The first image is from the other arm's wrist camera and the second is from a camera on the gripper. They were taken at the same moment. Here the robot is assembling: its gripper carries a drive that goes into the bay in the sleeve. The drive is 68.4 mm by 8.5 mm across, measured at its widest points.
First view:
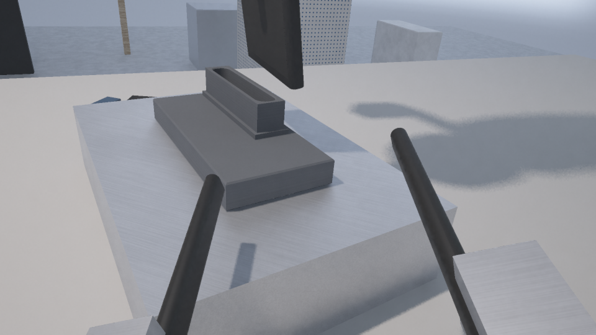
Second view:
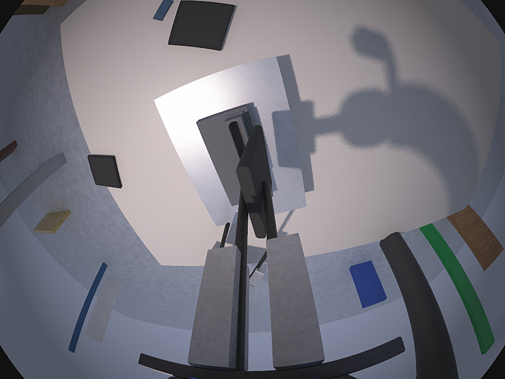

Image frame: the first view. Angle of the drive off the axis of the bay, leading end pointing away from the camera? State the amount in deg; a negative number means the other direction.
6.4
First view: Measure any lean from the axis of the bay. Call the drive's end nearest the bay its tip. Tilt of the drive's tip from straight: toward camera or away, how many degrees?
Away, 6.4°
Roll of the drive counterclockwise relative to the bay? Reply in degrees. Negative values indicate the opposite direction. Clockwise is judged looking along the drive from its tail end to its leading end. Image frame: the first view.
-4.8
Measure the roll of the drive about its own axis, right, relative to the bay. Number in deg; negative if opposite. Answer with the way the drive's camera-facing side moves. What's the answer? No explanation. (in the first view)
-4.8
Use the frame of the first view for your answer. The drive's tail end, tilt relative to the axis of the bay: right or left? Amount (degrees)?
Left, 7.8°
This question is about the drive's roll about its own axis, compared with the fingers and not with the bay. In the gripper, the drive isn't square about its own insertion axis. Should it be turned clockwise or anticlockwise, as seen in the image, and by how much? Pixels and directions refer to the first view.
anticlockwise, 4.6°
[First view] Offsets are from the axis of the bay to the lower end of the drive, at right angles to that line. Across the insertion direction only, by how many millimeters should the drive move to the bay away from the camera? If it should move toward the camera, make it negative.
-3 mm
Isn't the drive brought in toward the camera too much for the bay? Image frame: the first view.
No
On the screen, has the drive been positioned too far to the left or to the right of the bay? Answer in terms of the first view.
It has been positioned too far to the right.
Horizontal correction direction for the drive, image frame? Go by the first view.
left
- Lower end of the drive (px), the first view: (273,69)
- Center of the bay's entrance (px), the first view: (241,82)
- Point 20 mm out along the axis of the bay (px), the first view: (241,48)
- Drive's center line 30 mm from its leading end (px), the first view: (268,17)
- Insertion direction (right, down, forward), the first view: [-0.07, 0.88, 0.46]
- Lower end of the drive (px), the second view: (263,157)
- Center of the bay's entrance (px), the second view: (244,154)
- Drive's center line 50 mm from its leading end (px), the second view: (257,189)
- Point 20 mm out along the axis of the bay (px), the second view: (243,162)
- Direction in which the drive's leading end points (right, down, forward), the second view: [0.14, -0.63, 0.77]
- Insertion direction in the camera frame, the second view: [-0.01, -0.57, 0.82]
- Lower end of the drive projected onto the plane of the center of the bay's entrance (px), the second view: (262,154)
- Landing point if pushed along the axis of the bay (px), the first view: (273,82)
